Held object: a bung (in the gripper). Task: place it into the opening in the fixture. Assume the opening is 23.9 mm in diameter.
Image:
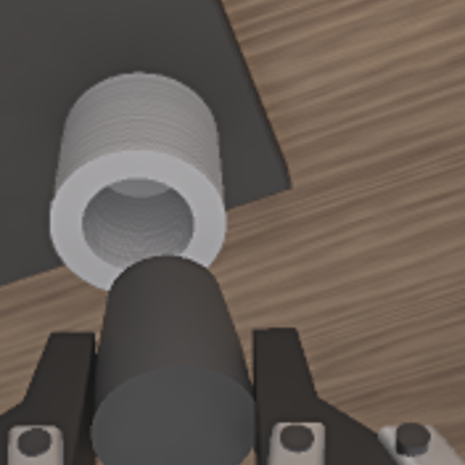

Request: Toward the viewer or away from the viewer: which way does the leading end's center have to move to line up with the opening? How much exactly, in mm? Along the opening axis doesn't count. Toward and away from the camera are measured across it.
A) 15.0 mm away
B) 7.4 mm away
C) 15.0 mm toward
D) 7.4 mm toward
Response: A

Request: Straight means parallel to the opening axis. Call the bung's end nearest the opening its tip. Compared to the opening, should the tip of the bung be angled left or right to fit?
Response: Right.

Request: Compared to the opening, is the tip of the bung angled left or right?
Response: Left.

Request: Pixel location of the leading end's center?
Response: (164, 302)

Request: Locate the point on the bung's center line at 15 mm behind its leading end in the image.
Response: (170, 362)

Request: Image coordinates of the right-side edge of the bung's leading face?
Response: (221, 300)

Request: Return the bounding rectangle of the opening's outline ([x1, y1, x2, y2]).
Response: [81, 178, 194, 270]

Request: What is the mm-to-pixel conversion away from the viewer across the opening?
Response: 3.9

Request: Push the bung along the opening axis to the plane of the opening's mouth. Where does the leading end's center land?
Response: (163, 165)

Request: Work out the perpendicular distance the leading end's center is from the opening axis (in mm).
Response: 15.9

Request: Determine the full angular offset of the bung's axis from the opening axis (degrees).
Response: 3.1
